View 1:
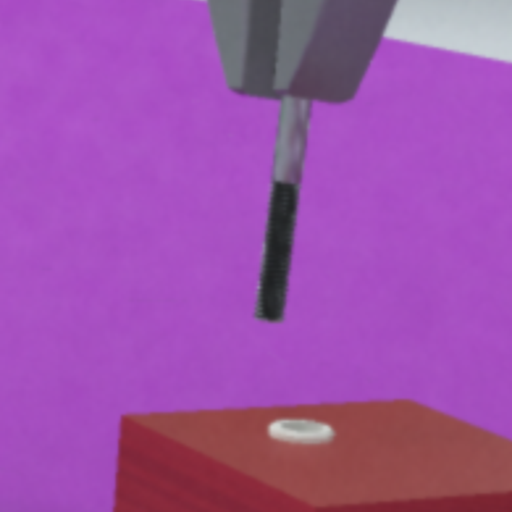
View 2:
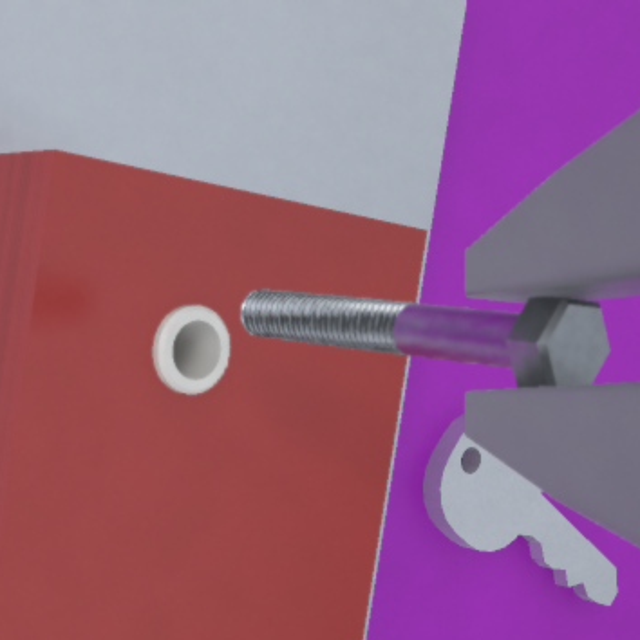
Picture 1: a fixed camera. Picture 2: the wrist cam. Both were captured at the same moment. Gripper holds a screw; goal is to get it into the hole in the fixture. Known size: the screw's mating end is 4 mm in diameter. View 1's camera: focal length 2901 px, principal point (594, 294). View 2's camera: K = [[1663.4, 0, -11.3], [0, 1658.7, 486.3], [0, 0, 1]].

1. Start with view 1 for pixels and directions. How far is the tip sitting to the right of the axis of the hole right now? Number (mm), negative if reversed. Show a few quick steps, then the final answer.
Tip at (268, 319), hole at (302, 426)
Gap along the axis ≈ 13.1 mm
Pushed straight in, it lands at (259, 422)
Its miss has a component of 42.6 px to the left
Scale that way ≈ 8.06 px/mm
Offset = 42.6 / 8.06 = 5.3 mm
So: -5.3
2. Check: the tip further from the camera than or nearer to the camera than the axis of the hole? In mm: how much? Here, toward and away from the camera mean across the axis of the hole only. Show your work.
View 1: tip at (268, 319), hole at (302, 426)
View 2: tip at (257, 312), hole at (196, 350)
Let g be the gap along the axis, d the offset away from view 1's camera, and s the offset to the right in view 1
s ≈ -5.3 mm
In view 1 it looks 12.9 mm out along the axis: 0.98 g + 0.22 d = 12.9
In view 2 it looks -3.6 mm across the axis (down is positive): -0.82 d + 0.57 s = -3.6
Solving: g = 13.0 mm, d = 0.7 mm
So: Further, 0.7 mm
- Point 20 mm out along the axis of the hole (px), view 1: (316, 269)
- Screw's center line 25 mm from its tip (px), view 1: (294, 120)
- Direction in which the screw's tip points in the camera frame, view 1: [-0.14, 0.98, 0.17]
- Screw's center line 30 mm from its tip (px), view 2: (546, 343)
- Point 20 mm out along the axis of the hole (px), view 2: (344, 365)
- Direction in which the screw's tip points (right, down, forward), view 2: [-0.51, -0.16, 0.84]
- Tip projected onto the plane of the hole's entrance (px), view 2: (166, 306)
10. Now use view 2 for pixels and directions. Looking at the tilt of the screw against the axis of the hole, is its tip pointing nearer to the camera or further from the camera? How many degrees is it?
Nearer, 2°
